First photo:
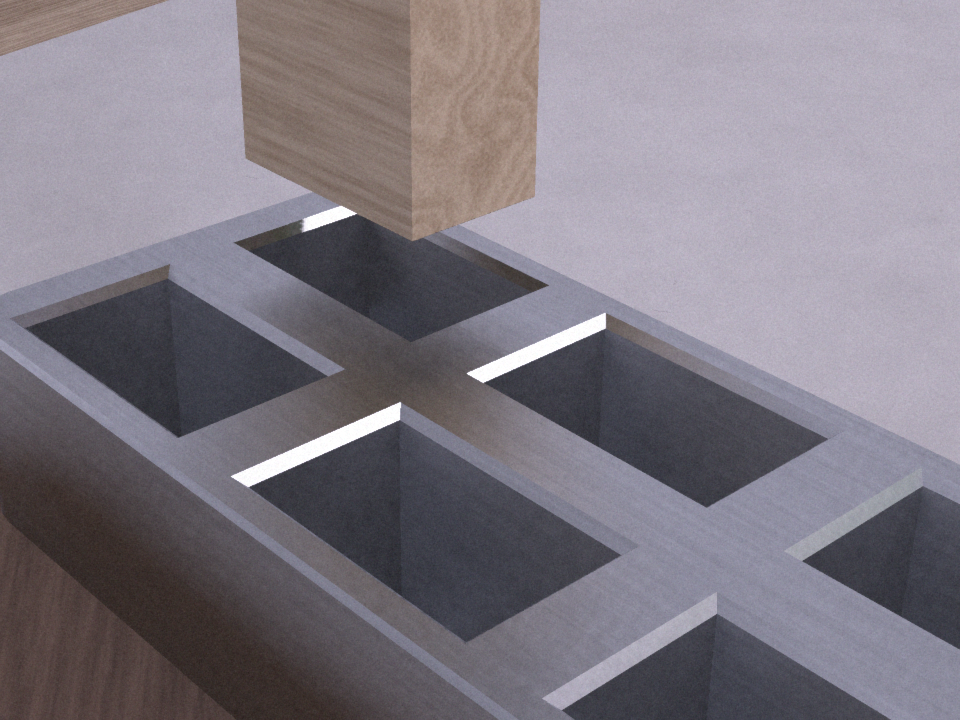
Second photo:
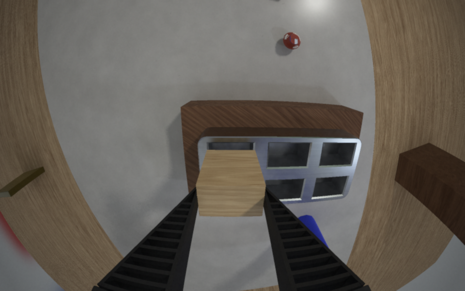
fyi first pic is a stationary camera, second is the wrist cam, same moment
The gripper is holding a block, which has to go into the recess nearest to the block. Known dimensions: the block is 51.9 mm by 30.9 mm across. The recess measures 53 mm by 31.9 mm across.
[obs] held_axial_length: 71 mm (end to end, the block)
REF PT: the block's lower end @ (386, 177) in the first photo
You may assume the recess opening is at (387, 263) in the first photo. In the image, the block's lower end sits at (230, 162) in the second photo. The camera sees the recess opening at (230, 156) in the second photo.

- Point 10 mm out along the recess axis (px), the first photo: (387, 218)
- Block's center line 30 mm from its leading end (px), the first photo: (384, 30)
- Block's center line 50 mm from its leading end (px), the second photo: (230, 187)
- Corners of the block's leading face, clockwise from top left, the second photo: (206, 149), (255, 149), (253, 175), (208, 174)
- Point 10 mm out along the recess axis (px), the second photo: (230, 159)
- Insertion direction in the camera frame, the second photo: [-0.01, -0.35, 0.94]
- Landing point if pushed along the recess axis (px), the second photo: (230, 156)
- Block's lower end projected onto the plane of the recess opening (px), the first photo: (388, 263)
